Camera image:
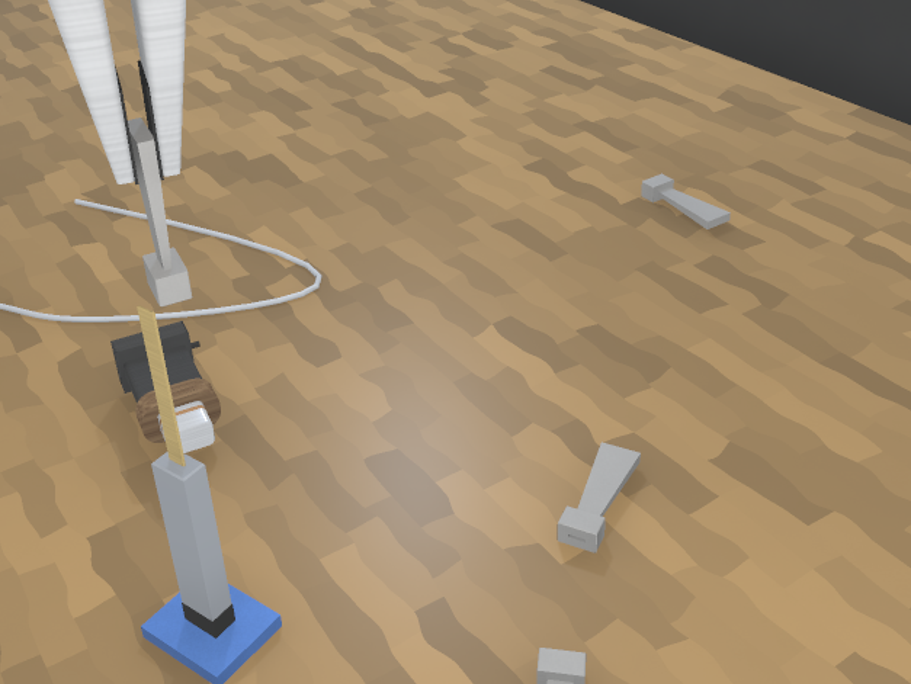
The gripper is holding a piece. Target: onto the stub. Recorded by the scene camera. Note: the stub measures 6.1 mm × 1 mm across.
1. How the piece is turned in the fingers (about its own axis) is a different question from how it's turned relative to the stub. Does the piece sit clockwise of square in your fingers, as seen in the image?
No

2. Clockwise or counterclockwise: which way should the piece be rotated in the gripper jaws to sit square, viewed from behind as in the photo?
Clockwise

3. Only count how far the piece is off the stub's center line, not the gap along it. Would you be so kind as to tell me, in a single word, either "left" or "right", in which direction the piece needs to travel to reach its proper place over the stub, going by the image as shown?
left

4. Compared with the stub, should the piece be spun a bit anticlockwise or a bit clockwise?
anticlockwise

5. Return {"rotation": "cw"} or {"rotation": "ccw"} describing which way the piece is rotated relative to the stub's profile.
{"rotation": "cw"}

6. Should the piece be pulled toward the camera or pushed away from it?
pulled

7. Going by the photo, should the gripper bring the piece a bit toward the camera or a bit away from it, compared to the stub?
A bit toward the camera, 6.3 mm.
